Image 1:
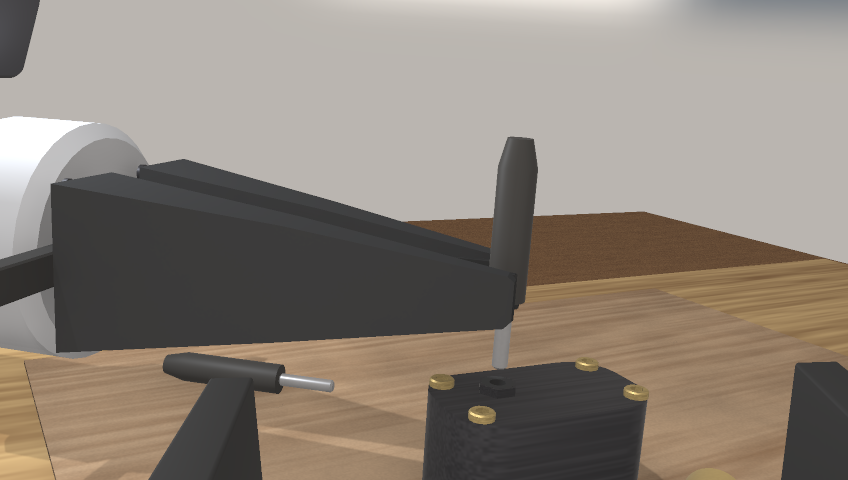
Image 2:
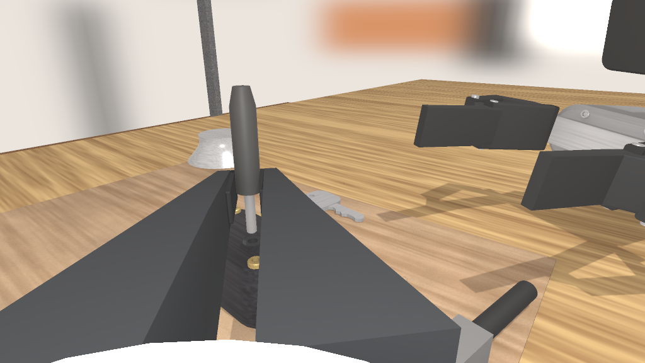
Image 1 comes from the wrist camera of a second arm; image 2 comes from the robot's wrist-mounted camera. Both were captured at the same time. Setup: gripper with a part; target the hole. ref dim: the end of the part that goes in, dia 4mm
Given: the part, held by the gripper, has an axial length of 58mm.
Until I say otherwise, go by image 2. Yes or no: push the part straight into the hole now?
Yes. It's lined up and straight, so push it straight in.
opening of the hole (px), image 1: [497, 382]
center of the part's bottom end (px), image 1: [499, 367]
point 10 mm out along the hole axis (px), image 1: [500, 344]
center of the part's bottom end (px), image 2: [251, 232]
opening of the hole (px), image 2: [252, 240]
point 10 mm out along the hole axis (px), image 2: [250, 218]
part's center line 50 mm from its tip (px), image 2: [242, 108]
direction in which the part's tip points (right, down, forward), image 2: [0.00, 0.94, 0.35]
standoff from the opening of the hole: 4 mm
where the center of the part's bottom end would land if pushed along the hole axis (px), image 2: [252, 240]
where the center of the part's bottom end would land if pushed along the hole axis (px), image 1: [498, 382]
